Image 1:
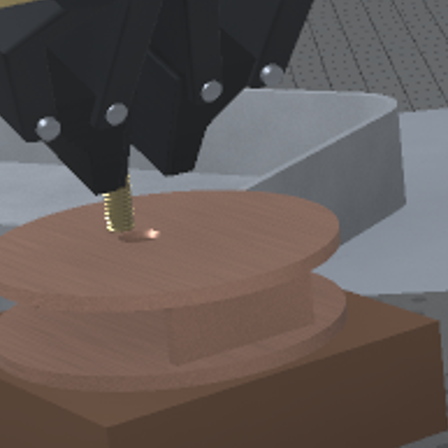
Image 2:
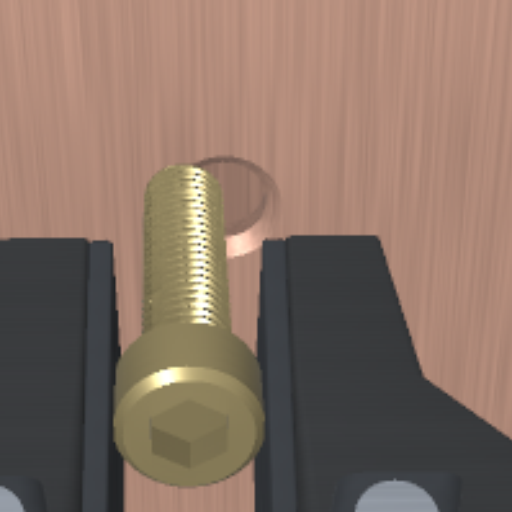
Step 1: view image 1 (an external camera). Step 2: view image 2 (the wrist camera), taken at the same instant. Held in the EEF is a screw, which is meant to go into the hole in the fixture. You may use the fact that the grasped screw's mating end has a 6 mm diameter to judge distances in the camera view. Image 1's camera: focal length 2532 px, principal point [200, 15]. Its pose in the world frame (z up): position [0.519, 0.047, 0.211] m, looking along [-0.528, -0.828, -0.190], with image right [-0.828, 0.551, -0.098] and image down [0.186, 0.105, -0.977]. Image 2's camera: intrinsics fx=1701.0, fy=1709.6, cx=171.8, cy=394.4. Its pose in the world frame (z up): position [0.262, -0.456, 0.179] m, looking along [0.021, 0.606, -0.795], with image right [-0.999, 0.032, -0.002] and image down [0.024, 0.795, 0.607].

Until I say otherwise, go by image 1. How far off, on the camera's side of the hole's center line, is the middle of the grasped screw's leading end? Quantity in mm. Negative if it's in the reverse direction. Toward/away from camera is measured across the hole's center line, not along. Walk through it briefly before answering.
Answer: Image 1: leading end at [121, 228], hole at [139, 236]
Image 2: leading end at [183, 197], hole at [223, 208]
Let g be the gap along the axis, d the offset away from image 1's camera, and s the offset to the right in image 1
s ≈ -3.7 mm
In image 1 it looks 2.0 mm out along the axis: 0.96 g + 0.27 d = 2.0
In image 2 it looks -0.9 mm out along the axis: 0.52 g - 0.73 d + 0.45 s = -0.9
Solving: g = 2.0 mm, d = 0.4 mm
So: -0.4

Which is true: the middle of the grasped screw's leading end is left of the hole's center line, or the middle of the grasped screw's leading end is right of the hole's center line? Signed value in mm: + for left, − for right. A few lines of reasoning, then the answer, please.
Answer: Leading end at [121, 228], hole at [139, 236]
Gap along the axis ≈ 1.9 mm
Pushed straight in, it lands at [121, 237]
Its miss has a component of 17.9 px left
Scale that way ≈ 4.84 px/mm
Offset = 17.9 / 4.84 = 3.7 mm
So: 3.7
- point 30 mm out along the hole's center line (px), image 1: [124, 94]
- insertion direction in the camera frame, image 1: [0.10, 0.98, 0.19]
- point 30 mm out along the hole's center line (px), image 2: [233, 462]
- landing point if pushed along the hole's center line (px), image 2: [182, 183]
